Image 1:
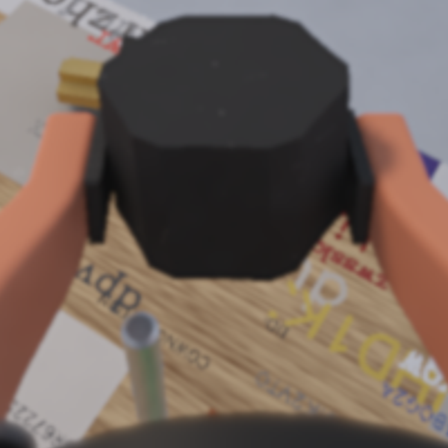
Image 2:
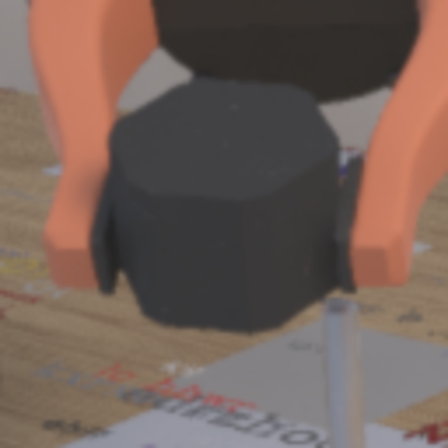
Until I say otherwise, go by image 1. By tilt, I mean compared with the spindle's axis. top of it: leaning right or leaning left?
left
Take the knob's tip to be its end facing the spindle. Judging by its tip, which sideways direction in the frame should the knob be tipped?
Left
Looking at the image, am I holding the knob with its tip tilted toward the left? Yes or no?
No
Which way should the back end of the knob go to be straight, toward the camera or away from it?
Toward the camera, by 17°.
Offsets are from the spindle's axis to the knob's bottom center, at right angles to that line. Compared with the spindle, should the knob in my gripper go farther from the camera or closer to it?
It should go closer to the camera.
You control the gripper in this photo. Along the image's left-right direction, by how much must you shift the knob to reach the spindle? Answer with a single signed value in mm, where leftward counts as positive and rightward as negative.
+14 mm
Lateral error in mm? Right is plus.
14 mm
